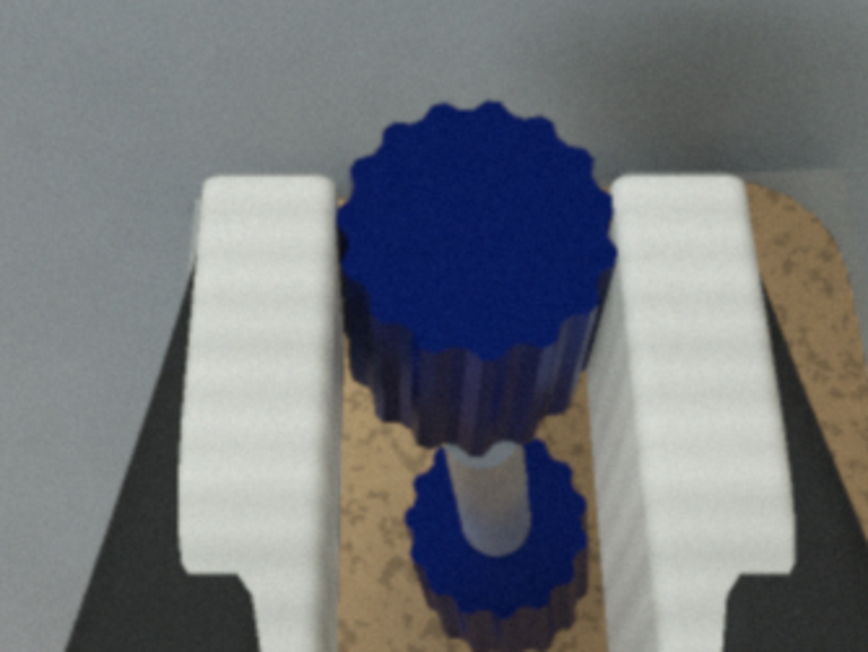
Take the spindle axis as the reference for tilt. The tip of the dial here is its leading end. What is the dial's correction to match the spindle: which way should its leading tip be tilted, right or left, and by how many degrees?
Right, 6 degrees
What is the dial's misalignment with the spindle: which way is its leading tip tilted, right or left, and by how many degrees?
Left, 6 degrees
